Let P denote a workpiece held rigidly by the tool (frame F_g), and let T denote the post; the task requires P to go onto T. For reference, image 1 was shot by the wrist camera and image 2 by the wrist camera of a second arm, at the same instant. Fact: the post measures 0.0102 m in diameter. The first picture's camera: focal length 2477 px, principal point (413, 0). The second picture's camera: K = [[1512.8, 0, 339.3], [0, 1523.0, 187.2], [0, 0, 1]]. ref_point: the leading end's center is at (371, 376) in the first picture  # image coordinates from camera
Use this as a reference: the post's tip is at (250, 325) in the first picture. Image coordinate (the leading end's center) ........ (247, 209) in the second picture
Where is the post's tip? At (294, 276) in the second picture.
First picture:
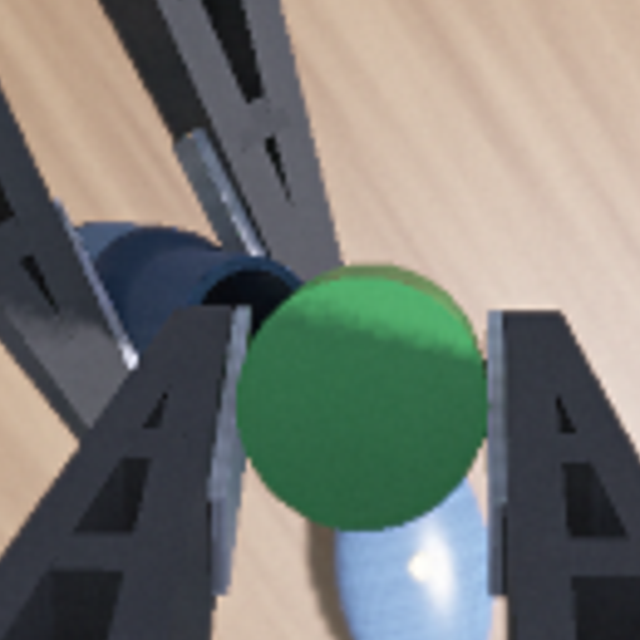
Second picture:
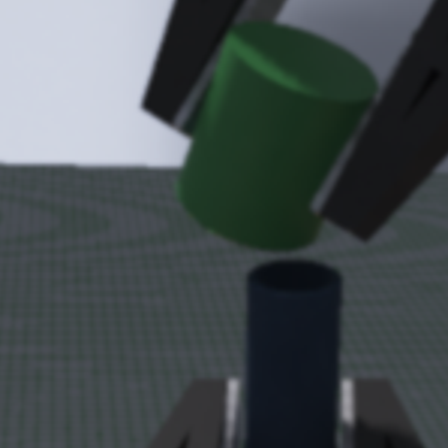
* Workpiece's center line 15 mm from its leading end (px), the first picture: (364, 398)
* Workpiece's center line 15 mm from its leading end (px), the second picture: (292, 89)
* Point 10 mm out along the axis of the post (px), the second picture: (297, 185)
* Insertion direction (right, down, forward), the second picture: [-0.03, 0.94, 0.33]
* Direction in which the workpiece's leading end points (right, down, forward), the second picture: [-0.34, 0.83, 0.43]
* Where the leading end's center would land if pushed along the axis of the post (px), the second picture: (246, 251)
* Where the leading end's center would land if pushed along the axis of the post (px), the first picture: (351, 371)
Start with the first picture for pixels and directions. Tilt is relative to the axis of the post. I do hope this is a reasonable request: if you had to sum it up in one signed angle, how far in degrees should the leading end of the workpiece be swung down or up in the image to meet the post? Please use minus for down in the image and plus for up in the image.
-6°
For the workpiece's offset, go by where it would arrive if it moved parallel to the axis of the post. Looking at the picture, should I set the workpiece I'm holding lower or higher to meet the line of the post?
higher
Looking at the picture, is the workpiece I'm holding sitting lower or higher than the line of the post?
lower
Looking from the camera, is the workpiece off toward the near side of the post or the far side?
Far side
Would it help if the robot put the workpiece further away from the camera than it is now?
No
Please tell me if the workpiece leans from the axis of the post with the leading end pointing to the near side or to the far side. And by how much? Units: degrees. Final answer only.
Far side, 19°
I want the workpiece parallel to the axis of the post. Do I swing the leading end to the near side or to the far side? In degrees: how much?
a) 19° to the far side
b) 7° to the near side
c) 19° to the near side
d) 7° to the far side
c
